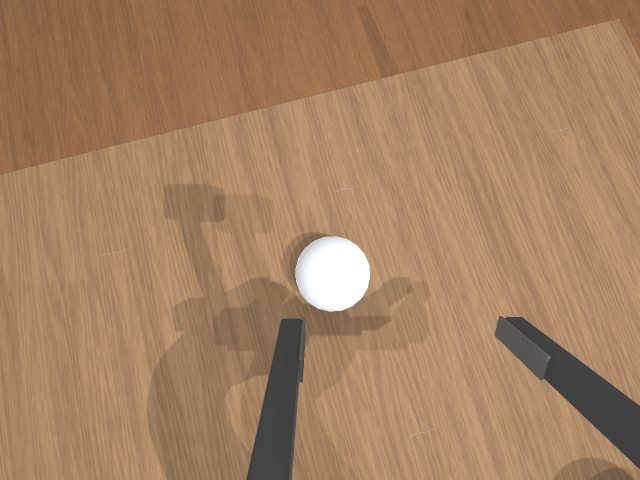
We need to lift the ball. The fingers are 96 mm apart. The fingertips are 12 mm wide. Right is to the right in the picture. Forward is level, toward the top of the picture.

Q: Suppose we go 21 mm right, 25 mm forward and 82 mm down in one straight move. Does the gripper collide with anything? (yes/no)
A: yes
